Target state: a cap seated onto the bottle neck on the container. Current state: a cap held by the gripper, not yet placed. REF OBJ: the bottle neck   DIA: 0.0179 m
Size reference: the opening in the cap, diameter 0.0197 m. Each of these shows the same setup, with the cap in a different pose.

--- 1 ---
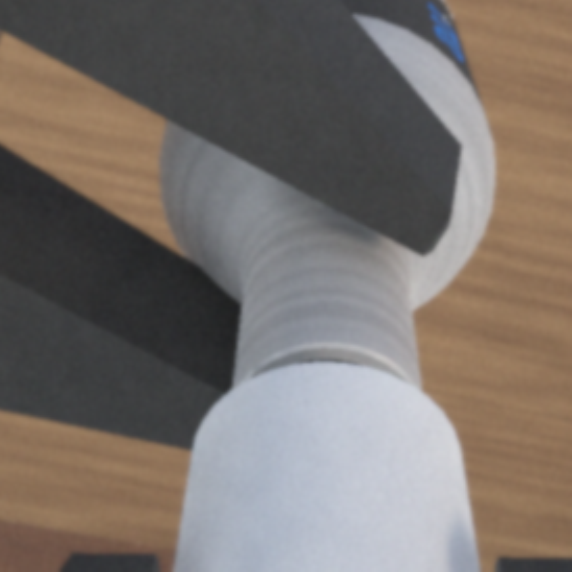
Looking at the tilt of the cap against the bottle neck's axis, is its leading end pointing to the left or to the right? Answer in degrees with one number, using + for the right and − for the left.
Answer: 0.0
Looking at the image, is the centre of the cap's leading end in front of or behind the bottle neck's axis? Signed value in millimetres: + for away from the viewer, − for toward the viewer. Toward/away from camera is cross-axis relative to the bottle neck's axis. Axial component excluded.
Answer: 0.0
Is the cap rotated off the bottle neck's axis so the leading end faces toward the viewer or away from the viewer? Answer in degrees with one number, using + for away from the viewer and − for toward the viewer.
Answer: 0.1
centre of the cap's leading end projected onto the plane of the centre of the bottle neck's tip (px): (326, 421)
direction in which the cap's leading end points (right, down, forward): [0.02, -0.42, 0.91]

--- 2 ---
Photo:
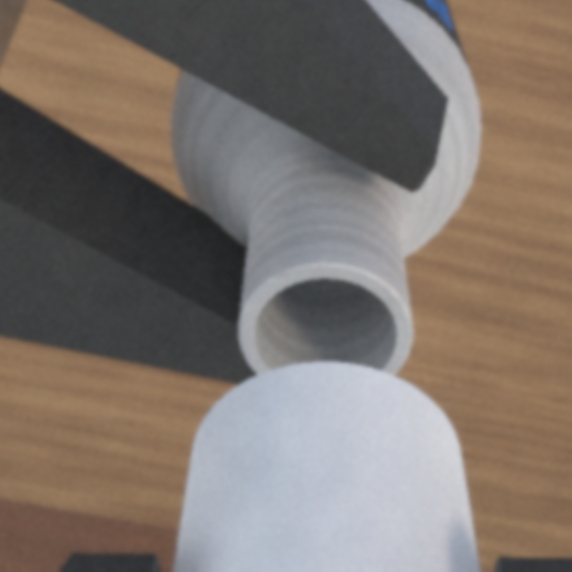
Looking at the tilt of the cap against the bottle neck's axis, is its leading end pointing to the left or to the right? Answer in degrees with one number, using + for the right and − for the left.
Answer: 0.0
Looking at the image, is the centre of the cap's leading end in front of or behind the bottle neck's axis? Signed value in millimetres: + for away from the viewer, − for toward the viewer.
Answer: 0.0
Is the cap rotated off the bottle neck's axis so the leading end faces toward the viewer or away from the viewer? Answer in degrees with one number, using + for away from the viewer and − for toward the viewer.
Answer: 0.0
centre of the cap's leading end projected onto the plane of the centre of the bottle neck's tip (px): (325, 336)
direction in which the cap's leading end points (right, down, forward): [0.02, -0.42, 0.91]

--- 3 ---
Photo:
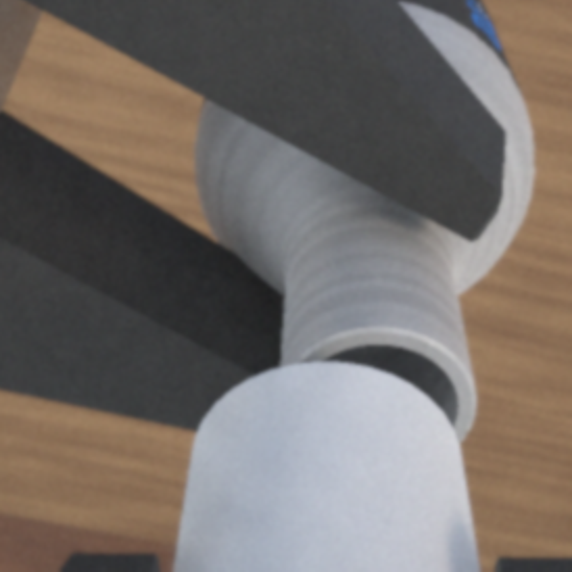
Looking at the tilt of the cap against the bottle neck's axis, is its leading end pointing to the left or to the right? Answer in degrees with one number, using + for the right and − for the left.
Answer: -0.4
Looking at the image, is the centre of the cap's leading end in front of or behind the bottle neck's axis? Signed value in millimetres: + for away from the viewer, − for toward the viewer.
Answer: 1.7
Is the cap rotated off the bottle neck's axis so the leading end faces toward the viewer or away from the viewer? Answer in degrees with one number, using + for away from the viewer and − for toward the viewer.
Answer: 0.0
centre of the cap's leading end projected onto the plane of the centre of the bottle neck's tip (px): (326, 423)
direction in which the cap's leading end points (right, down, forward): [0.02, -0.42, 0.91]

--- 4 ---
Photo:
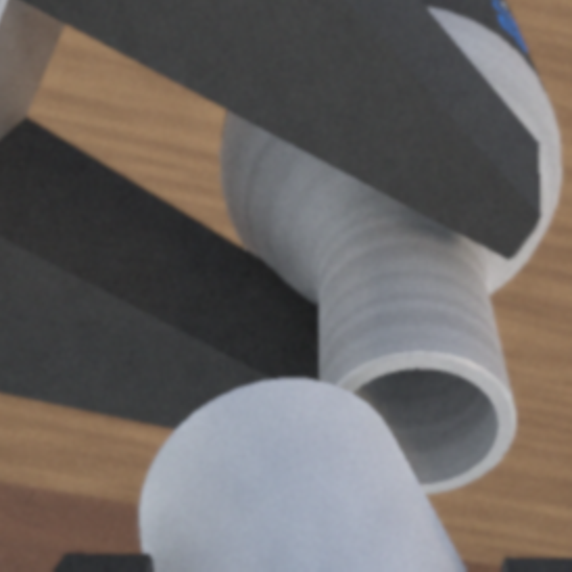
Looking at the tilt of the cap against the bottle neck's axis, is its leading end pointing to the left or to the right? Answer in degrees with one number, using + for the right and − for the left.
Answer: -14.8
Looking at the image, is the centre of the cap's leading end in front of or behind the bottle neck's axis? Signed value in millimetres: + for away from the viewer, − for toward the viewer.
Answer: 2.3
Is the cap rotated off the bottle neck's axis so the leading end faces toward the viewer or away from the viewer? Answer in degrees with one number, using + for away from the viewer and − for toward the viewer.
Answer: 12.9
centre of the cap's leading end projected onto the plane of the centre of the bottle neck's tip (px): (276, 448)
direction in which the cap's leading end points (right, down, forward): [-0.23, -0.23, 0.95]

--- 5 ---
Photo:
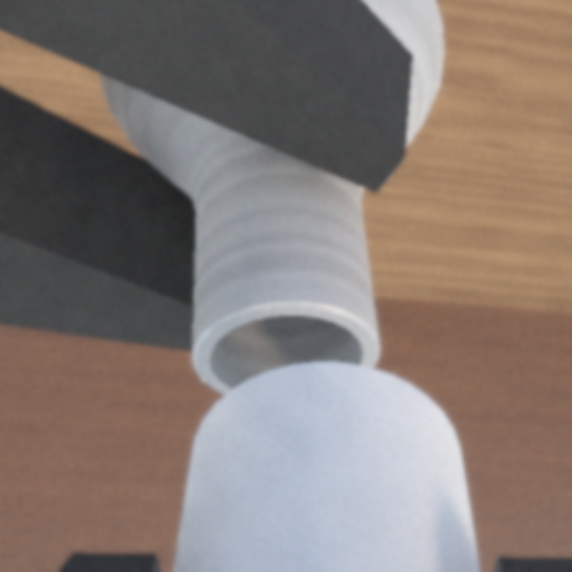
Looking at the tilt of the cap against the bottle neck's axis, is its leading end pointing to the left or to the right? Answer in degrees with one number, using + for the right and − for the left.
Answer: 3.6
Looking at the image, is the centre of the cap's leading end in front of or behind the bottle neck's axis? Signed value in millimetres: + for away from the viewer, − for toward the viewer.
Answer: -0.5
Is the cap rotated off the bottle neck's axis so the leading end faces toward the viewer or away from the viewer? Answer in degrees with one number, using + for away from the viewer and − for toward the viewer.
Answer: 17.5
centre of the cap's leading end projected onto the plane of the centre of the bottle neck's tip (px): (317, 354)
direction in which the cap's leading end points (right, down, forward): [0.02, -0.42, 0.91]

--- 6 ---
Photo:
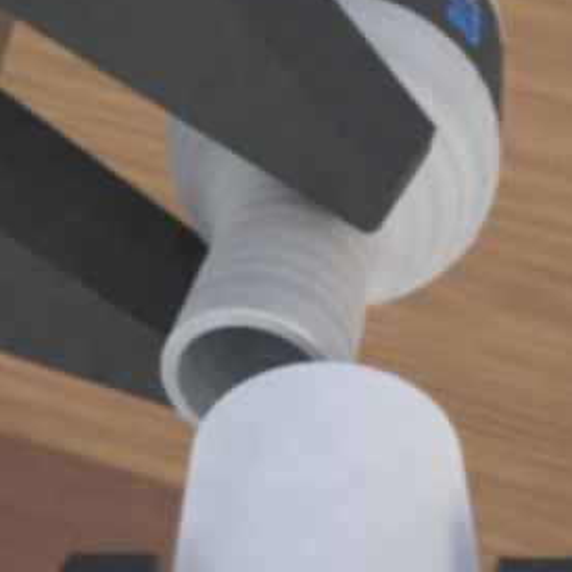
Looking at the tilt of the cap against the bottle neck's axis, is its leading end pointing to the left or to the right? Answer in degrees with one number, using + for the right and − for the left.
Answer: -9.6
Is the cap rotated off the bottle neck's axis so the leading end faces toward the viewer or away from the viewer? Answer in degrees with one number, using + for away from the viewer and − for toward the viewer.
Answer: 3.4
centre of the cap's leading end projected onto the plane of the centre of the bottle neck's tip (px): (338, 409)
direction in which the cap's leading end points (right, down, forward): [0.02, -0.42, 0.91]

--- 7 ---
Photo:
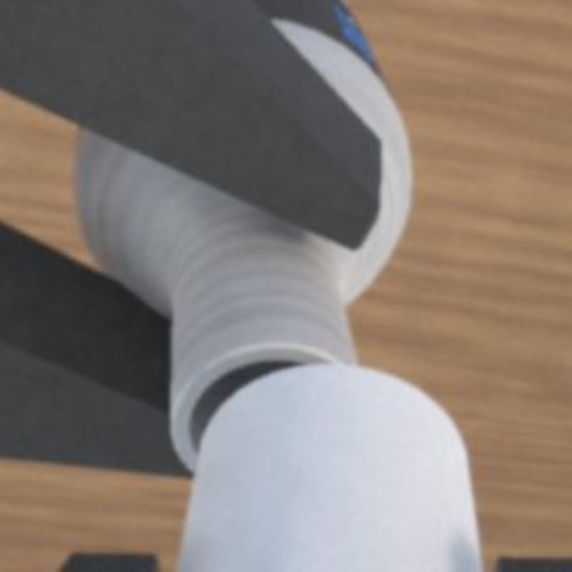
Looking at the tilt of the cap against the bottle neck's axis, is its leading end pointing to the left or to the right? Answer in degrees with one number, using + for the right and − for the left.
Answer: 8.8
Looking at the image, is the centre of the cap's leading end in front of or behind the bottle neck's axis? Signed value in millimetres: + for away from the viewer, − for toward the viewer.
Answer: 1.7
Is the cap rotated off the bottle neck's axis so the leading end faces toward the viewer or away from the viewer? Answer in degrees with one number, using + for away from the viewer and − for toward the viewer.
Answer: 1.7
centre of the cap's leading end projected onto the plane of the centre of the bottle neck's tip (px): (325, 429)
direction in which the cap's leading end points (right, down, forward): [0.05, -0.39, 0.92]

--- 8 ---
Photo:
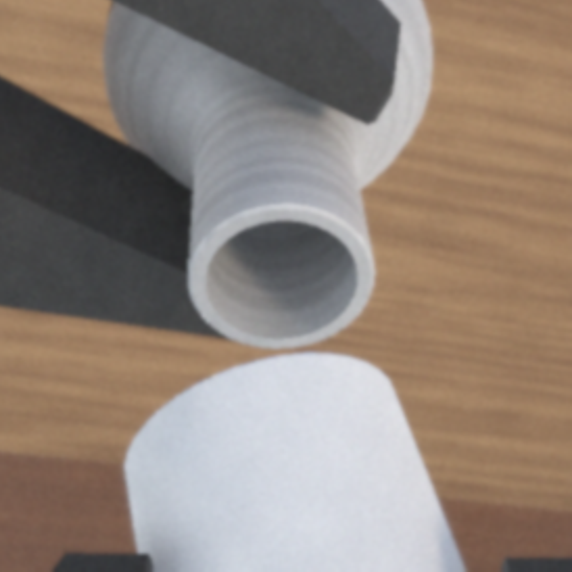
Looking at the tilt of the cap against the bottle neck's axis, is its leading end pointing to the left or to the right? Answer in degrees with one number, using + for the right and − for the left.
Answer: -12.4
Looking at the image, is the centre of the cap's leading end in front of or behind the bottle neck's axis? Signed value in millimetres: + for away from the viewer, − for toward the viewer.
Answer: 3.9
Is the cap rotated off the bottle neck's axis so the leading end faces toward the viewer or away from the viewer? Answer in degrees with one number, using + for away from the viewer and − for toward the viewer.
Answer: -11.7
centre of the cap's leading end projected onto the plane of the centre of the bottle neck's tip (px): (259, 314)
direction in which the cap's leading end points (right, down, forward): [-0.27, -0.62, 0.73]
